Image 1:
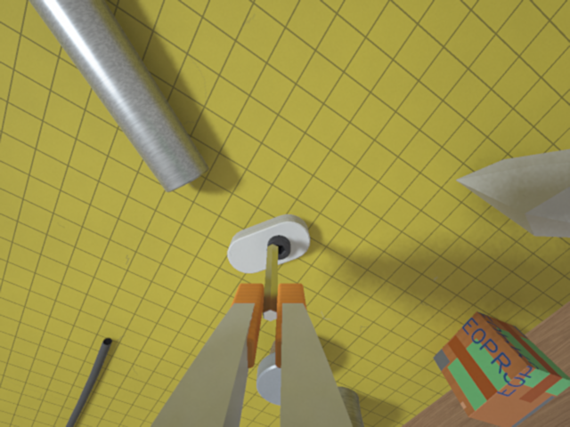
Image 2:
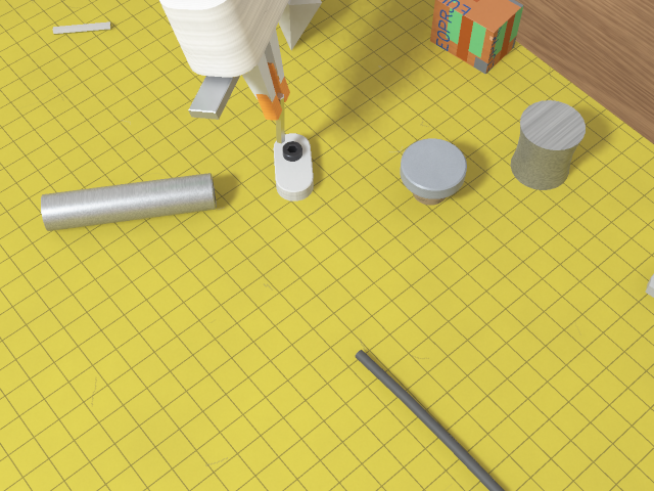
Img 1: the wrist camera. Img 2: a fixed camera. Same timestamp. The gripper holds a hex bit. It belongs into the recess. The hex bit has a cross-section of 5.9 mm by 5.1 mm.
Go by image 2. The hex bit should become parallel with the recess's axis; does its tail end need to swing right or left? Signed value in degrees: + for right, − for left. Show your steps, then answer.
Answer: Tip at (280, 140)
30 mm back along its center line: (279, 108)
If it were straight, that would be at (278, 109)
The difference has a component of 1.7 px right
At about 1.65 px/mm, that's 1.7 / 1.65 = 1.0 mm
Its tail end leans asin(1.0 / 30) = 2° that way, so its tip points left
Final answer: -2
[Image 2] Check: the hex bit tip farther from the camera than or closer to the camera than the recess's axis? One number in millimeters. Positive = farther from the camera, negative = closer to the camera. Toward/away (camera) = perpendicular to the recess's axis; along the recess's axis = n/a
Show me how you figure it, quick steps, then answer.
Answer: Image 2: tip at (280, 140), recess at (292, 148)
Image 1: tip at (272, 248), recess at (278, 250)
Let g be the gap along the axis, d the offset away from image 2's camera, and s the offset to the right in image 2
s ≈ -7.1 mm
In image 2 it looks 5.6 mm out along the axis: 0.63 g + 0.78 d + 0.01 s = 5.6
In image 1 it looks -0.6 mm out along the axis: 0.52 g - 0.34 d + 0.78 s = -0.6
Solving: g = 9.3 mm, d = -0.3 mm
Final answer: -0.3
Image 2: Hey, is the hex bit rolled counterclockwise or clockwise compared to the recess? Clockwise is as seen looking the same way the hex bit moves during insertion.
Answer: clockwise
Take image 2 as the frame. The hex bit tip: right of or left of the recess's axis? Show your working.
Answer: Tip at (280, 140), recess at (292, 148)
Gap along the axis ≈ 9.4 mm
Pushed straight in, it lands at (281, 149)
Its miss has a component of 11.1 px left
Scale that way ≈ 1.55 px/mm
Offset = 11.1 / 1.55 = 7.2 mm
Final answer: left
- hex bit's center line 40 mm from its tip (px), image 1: (270, 311)
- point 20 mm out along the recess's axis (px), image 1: (278, 272)
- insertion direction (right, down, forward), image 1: [-0.01, -0.39, 0.92]
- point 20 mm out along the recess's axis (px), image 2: (291, 128)
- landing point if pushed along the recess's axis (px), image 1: (273, 239)
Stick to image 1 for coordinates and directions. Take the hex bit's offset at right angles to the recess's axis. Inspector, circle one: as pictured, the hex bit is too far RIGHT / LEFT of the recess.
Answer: Left
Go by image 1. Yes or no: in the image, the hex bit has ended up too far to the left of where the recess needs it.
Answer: Yes
